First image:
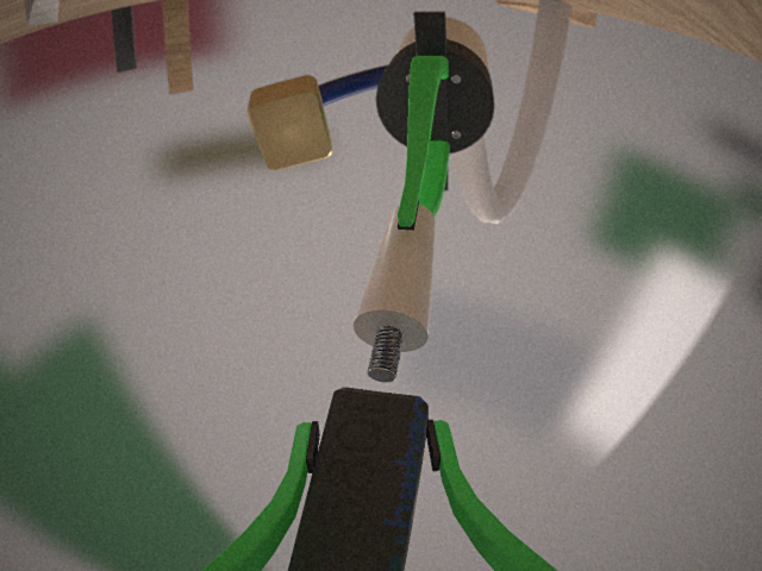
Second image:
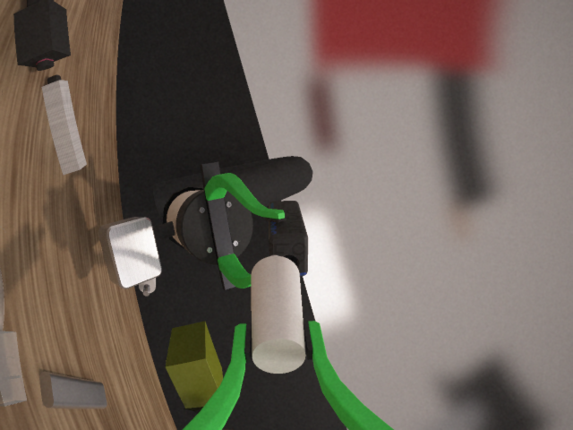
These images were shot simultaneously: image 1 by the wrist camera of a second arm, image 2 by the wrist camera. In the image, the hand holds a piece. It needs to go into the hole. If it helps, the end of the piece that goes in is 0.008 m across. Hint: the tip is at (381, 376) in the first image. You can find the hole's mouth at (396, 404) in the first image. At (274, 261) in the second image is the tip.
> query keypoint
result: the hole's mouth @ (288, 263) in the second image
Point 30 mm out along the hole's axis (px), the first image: (411, 315)
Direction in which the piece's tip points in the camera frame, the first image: [-0.18, 0.76, -0.62]
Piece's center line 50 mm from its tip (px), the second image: (277, 333)
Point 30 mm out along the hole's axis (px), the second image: (293, 299)
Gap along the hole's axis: 5 mm
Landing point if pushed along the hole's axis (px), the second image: (274, 257)
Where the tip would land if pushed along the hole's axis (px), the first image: (378, 392)

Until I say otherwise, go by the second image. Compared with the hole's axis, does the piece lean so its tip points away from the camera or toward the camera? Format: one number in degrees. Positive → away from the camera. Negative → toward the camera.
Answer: 0

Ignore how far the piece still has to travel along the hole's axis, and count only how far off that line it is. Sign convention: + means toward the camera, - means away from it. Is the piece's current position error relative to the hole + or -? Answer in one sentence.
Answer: The error is +.

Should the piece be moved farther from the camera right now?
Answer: Yes
